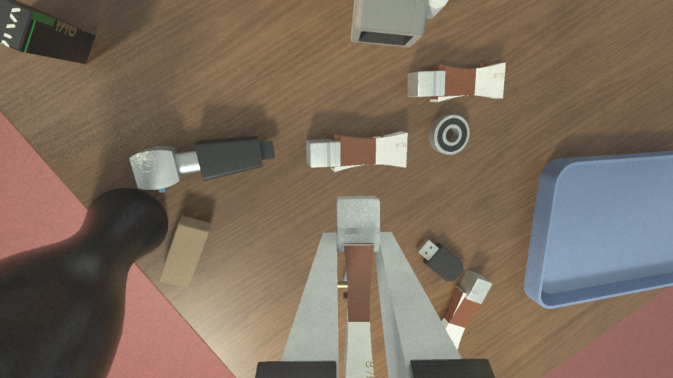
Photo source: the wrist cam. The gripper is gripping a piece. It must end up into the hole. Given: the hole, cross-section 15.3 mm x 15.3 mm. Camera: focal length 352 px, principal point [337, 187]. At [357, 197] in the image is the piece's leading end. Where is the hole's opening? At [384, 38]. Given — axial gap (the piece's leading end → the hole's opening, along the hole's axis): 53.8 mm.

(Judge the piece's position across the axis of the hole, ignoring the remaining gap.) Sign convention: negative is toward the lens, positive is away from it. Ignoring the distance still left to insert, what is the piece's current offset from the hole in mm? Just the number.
4
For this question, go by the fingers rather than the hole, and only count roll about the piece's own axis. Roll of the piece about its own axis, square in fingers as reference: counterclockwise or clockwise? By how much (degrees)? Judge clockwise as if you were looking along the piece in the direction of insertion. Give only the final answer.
counterclockwise, 1 degree
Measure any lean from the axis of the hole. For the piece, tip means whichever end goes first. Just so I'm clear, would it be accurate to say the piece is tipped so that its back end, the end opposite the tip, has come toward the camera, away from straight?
Yes
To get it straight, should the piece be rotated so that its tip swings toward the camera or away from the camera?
Toward the camera
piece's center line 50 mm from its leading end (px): [358, 332]
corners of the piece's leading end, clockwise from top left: [337, 196], [374, 196], [378, 198], [337, 199]
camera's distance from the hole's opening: 12.3 cm
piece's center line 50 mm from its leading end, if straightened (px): [343, 320]
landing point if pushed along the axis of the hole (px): [373, 40]
